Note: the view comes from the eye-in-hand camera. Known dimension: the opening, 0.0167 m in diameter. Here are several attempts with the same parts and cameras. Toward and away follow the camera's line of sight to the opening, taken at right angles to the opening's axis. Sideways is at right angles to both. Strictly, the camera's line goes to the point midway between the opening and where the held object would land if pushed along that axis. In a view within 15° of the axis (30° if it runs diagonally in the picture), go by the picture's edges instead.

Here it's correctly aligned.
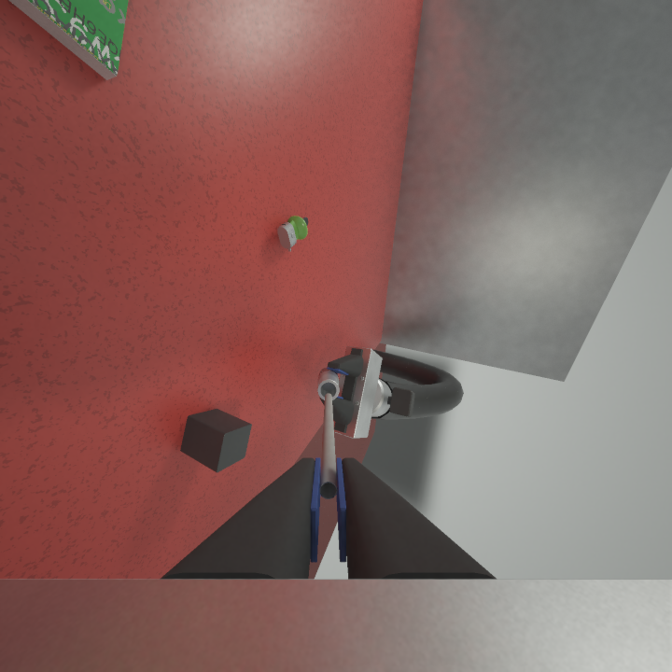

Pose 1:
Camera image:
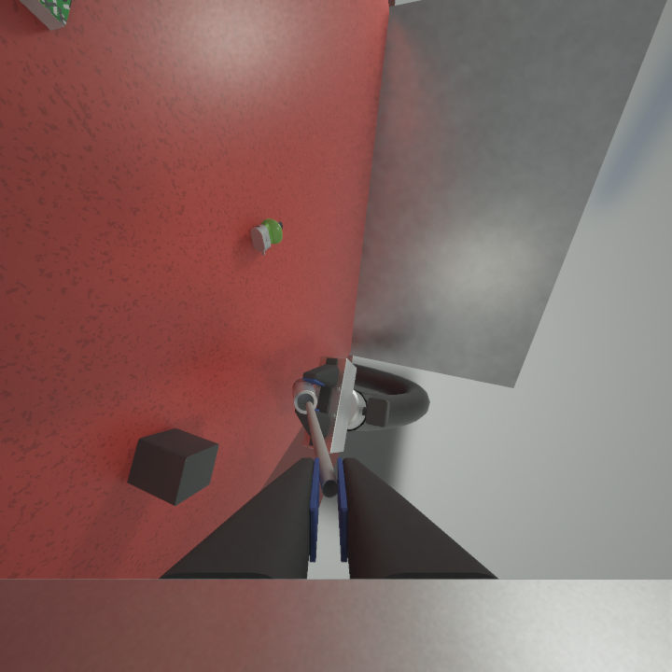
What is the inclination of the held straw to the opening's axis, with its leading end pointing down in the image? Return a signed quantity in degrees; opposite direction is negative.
0.3
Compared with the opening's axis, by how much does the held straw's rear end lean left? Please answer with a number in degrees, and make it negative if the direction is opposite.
0.0
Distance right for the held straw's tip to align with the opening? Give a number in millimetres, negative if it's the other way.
-2.9
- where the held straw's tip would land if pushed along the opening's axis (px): (308, 402)
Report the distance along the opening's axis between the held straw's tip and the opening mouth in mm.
Can't tell exactly when looking along the axis: about 0 to 20 mm. A side view would help.

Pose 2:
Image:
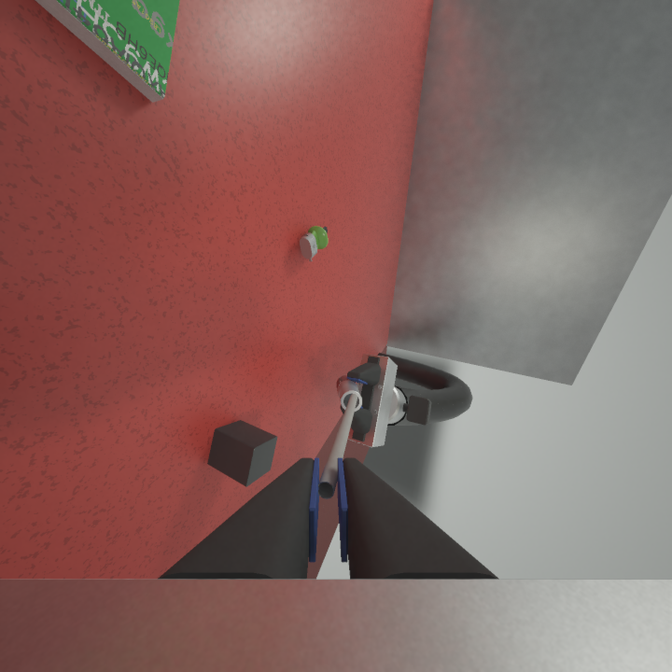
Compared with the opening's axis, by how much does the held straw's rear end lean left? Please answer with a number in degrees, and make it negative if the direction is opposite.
10.1
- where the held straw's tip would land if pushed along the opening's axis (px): (351, 390)
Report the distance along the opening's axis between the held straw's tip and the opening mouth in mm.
Can't tell exactly from this far: about 10 to 37 mm. A closer look would help.

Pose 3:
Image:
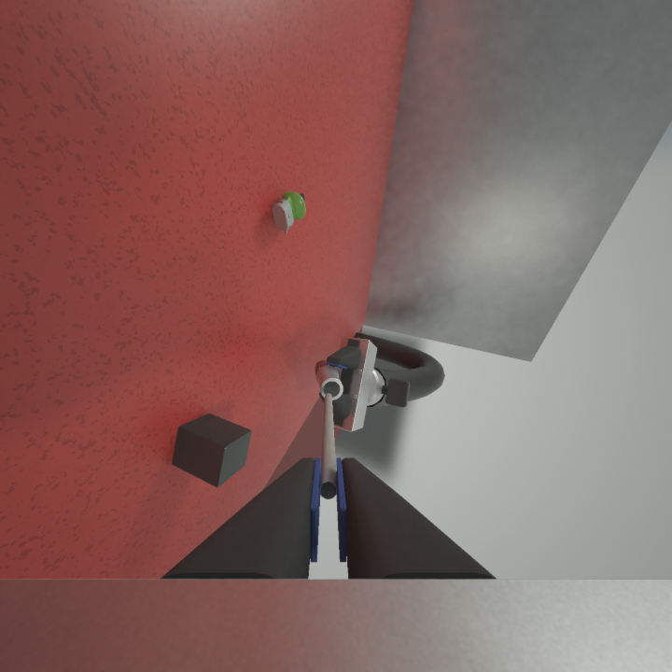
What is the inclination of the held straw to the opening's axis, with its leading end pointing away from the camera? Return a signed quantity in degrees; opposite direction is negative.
6.9
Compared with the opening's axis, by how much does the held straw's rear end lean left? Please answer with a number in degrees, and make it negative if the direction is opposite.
3.9
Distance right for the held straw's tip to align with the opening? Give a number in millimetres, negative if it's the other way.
5.3
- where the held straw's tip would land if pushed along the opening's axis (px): (327, 392)
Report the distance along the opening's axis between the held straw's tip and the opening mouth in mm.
Can't tell exactly from this far: about 0 to 20 mm. A closer look would help.

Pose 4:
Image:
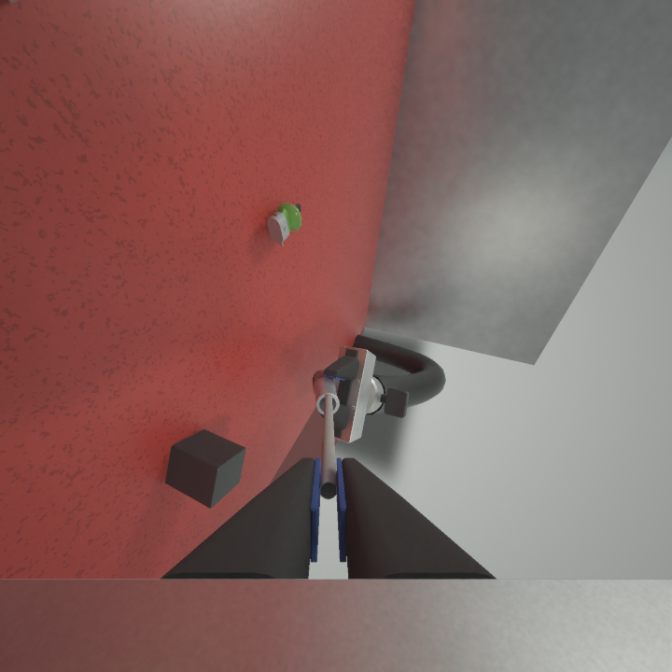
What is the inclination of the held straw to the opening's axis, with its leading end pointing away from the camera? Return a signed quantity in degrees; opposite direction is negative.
6.9
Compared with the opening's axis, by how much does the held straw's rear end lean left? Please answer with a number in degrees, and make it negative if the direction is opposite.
3.7
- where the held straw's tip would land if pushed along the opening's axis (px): (327, 394)
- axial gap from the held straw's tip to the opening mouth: 7.3 mm

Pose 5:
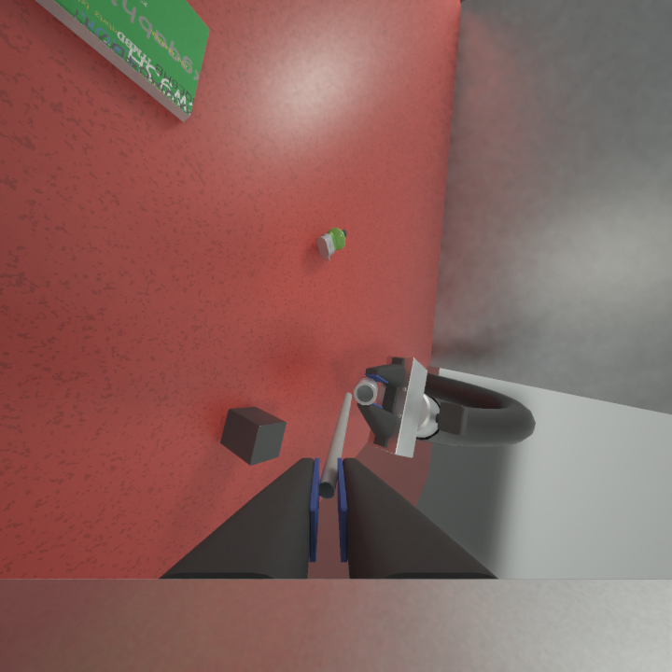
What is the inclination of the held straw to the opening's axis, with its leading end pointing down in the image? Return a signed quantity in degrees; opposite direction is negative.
-7.4
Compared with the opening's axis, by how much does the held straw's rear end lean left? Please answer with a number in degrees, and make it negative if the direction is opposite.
-2.7
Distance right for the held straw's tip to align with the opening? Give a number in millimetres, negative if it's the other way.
14.6
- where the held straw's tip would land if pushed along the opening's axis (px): (350, 393)
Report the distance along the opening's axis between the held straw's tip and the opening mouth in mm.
Can't tell exactly when looking along the axis: about 2 to 28 mm. A side view would help.

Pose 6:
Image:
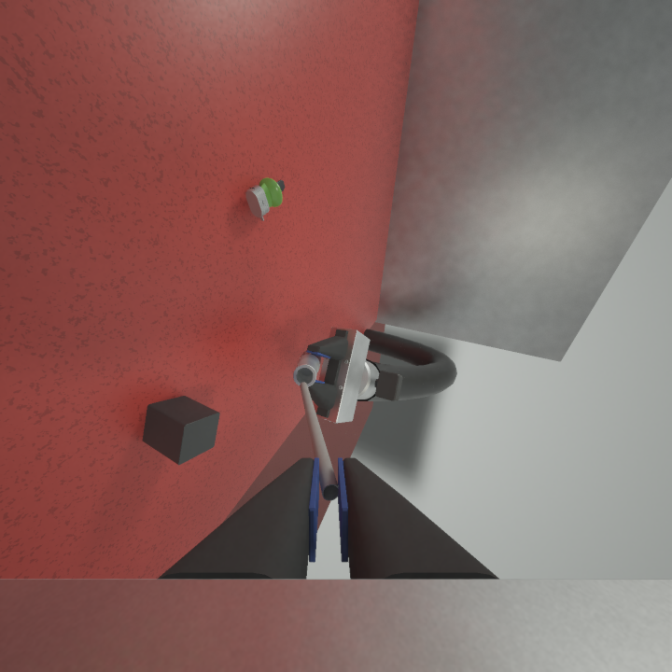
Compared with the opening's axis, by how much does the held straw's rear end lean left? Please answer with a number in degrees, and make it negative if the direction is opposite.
-9.9
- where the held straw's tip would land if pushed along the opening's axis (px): (304, 382)
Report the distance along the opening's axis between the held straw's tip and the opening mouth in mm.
Can't tell exactly from this far: about 0 to 20 mm. A closer look would help.

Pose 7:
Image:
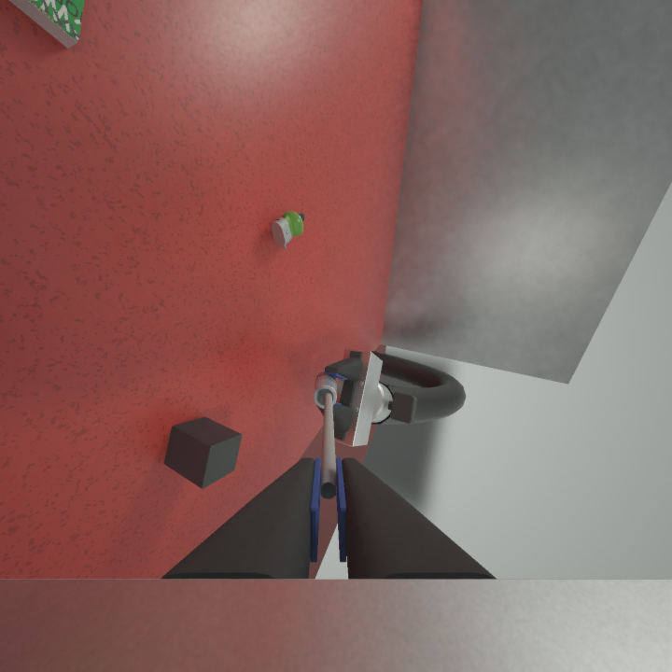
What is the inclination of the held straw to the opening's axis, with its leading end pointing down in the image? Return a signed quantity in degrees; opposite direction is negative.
-0.2
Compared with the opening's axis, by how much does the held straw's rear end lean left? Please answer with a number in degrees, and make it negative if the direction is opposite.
0.0
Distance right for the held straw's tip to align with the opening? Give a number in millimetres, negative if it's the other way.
-3.2
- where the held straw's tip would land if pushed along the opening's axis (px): (328, 394)
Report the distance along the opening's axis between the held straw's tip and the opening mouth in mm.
Can't tell exactly when looking along the axis: about 0 to 18 mm. A side view would help.
